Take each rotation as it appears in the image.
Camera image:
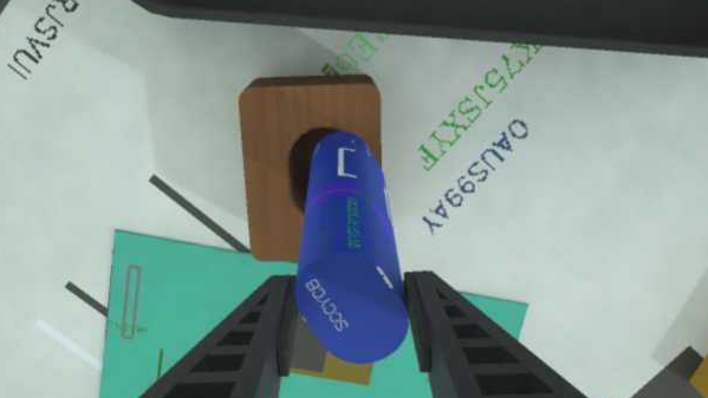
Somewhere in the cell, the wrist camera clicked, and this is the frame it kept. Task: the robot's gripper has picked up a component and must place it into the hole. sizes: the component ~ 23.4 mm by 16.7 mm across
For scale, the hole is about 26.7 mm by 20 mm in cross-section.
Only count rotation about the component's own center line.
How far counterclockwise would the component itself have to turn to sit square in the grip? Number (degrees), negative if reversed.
-30

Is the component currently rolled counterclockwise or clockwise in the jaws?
Counterclockwise
